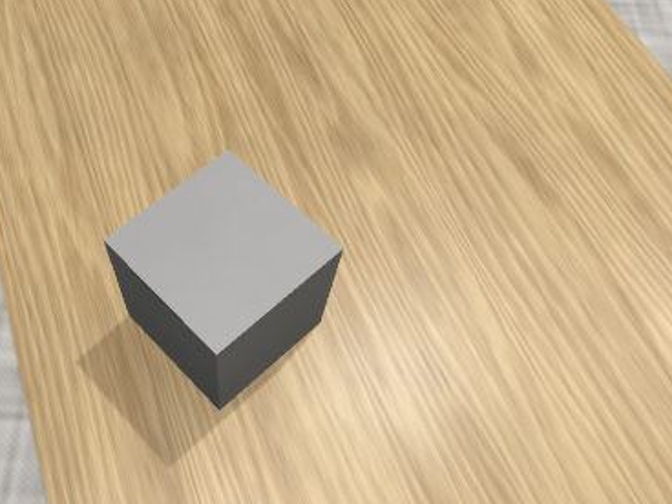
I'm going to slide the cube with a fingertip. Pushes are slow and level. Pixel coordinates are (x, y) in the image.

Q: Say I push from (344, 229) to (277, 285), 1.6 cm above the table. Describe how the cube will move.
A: It slides, and turns clockwise by about 15° (seen from above).
